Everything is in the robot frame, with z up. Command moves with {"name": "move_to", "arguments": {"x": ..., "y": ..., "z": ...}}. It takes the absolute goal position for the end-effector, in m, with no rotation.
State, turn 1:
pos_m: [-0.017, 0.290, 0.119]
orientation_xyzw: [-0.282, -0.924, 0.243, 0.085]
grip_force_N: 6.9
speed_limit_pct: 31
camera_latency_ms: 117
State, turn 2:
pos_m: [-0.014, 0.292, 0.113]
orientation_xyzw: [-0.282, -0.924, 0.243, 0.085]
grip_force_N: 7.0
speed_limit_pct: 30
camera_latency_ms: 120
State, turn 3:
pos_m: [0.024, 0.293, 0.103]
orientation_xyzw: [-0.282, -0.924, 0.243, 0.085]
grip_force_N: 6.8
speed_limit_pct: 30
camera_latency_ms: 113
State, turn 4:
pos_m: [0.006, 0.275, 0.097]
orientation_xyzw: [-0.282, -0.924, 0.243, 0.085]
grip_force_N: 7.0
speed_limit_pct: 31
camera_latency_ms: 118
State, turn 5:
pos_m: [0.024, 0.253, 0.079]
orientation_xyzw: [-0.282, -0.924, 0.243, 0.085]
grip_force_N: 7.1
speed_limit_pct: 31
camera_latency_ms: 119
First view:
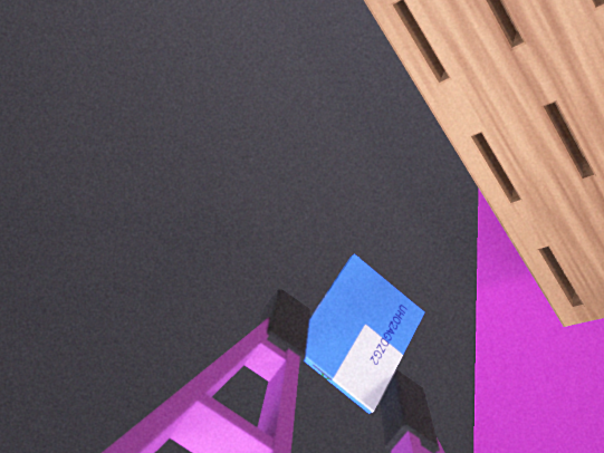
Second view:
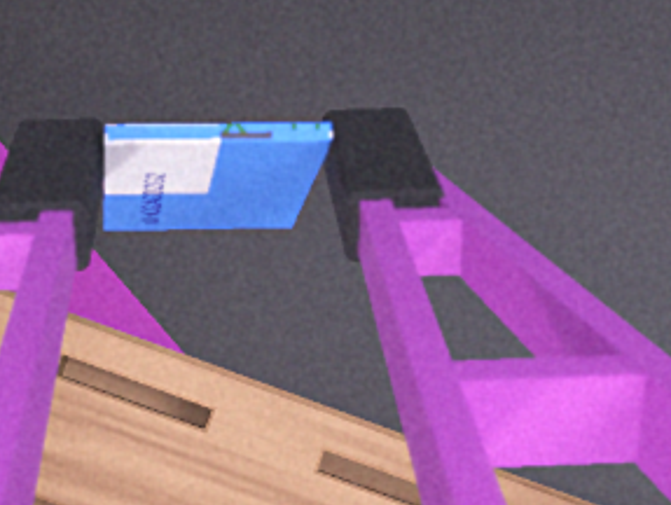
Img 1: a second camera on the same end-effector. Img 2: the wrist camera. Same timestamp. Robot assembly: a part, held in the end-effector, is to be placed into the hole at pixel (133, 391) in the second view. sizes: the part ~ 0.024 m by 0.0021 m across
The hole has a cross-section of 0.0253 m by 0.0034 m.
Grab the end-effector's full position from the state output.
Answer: [0.024, 0.253, 0.079]

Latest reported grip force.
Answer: 7.1 N

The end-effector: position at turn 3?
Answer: [0.024, 0.293, 0.103]

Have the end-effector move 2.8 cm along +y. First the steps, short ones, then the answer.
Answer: Now at [0.024, 0.253, 0.079]
Move by [0.000, 0.028, 0.000]
x: 0.024 + 0.000 = 0.024
y: 0.253 + 0.028 = 0.281
z: 0.079 + 0.000 = 0.079
=> {"name": "move_to", "arguments": {"x": 0.024, "y": 0.281, "z": 0.079}}
